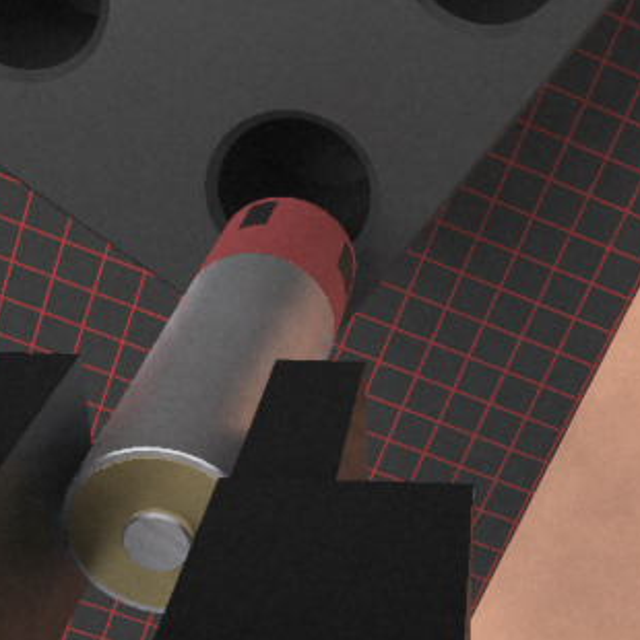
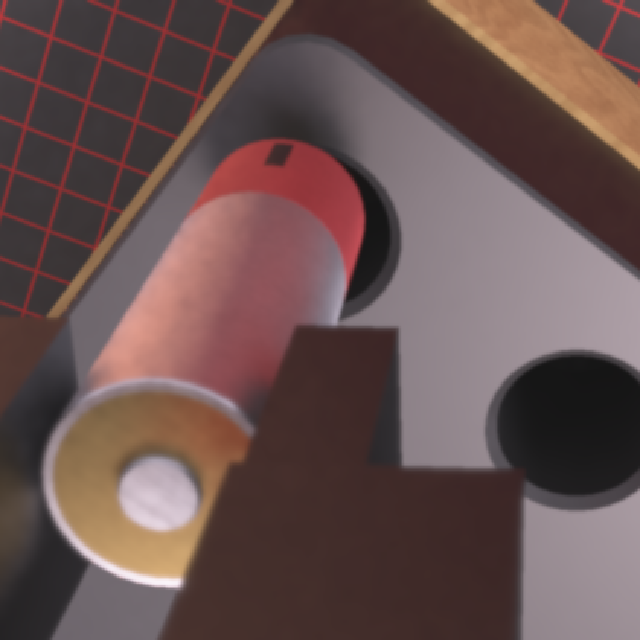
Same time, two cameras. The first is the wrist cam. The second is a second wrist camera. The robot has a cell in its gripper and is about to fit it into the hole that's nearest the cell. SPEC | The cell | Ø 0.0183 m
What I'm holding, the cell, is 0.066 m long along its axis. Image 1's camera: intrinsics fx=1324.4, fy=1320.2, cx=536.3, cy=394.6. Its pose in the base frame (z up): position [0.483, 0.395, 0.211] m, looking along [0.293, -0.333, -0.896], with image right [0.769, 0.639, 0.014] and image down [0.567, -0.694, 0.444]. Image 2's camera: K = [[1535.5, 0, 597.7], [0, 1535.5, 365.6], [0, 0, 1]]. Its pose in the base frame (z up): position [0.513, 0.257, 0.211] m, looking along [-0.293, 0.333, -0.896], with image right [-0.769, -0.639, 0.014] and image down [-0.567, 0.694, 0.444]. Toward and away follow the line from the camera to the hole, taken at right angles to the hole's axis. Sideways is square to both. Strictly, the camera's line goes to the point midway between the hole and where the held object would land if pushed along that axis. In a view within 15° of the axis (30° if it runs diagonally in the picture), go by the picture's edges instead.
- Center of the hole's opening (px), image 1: [293, 196]
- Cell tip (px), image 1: [287, 260]
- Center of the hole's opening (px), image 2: [302, 236]
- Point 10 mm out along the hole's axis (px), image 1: [281, 219]
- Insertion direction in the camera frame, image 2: [-0.01, -0.44, 0.90]
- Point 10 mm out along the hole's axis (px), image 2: [289, 267]
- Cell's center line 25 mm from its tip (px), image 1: [249, 342]
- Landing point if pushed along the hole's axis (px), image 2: [297, 188]
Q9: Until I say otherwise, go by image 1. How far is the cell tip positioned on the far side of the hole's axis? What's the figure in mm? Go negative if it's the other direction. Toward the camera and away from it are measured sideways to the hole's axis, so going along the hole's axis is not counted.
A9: 5
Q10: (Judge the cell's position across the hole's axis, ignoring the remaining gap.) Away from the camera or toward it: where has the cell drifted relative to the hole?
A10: Away from it
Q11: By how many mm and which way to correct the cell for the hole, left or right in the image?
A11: 3 mm left
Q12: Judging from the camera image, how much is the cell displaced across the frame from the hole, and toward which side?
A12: 3 mm toward the right
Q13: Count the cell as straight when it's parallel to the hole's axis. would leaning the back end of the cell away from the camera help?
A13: no
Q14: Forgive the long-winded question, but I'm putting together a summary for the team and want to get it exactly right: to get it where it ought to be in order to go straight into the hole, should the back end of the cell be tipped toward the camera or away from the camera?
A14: Toward
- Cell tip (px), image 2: [284, 215]
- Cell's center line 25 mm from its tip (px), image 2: [248, 295]
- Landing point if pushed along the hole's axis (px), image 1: [297, 238]
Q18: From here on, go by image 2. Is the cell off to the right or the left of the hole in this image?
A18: The left
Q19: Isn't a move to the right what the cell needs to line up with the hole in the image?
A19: Yes
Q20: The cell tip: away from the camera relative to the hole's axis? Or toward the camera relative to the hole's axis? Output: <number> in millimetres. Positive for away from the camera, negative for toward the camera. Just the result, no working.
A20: -5
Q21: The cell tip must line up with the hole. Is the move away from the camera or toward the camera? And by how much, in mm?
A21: 5 mm away
